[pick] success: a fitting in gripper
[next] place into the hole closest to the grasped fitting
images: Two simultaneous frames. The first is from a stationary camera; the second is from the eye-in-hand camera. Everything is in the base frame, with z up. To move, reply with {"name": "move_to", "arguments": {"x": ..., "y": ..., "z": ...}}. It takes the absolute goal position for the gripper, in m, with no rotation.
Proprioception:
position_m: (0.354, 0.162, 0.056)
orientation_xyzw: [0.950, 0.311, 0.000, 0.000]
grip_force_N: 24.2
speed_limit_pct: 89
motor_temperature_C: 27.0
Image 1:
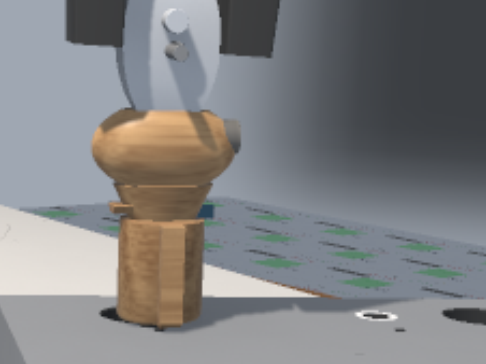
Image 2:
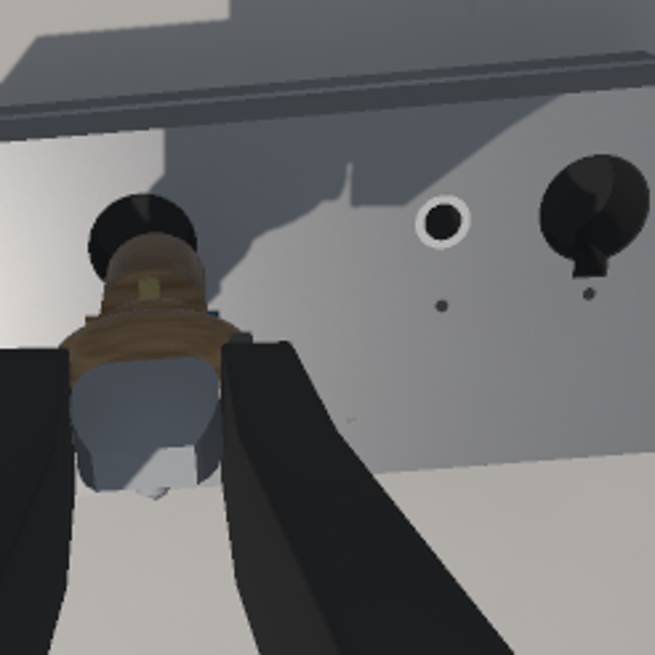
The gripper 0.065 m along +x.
{"name": "move_to", "arguments": {"x": 0.419, "y": 0.162, "z": 0.056}}
